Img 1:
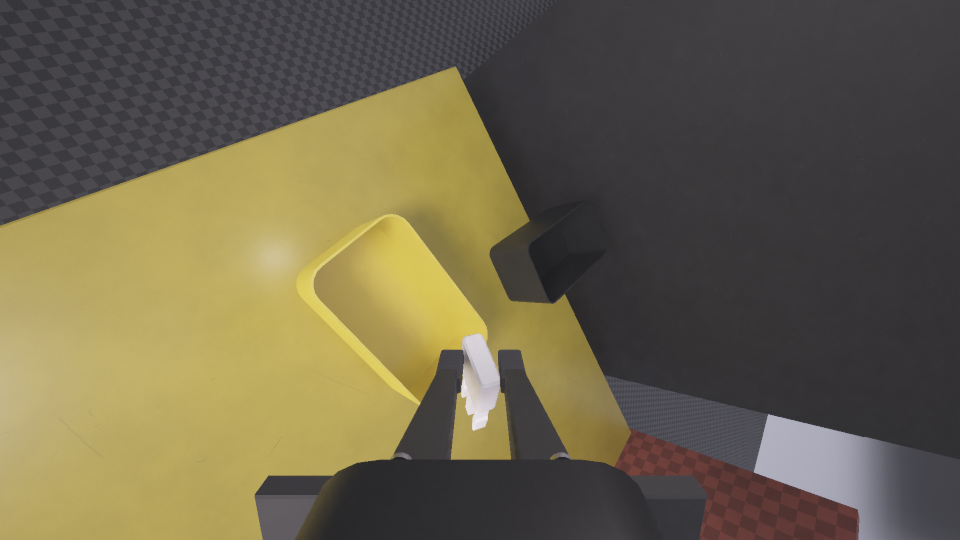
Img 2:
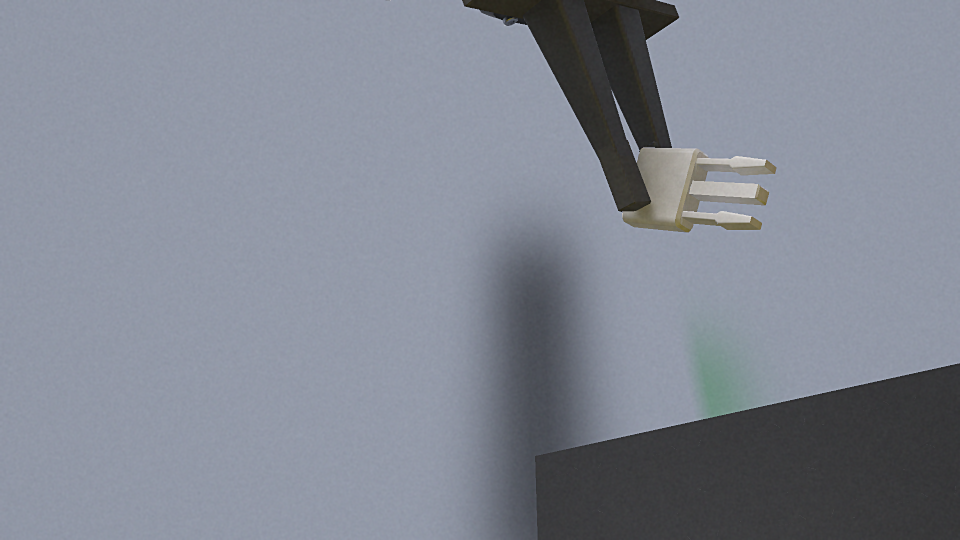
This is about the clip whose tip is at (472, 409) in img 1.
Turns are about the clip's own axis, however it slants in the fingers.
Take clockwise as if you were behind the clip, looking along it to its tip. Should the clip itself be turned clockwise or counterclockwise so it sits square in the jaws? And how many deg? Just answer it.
20° clockwise
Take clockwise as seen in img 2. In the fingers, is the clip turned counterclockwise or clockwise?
clockwise
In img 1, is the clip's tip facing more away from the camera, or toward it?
away
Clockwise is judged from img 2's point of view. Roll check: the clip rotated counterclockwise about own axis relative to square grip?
no
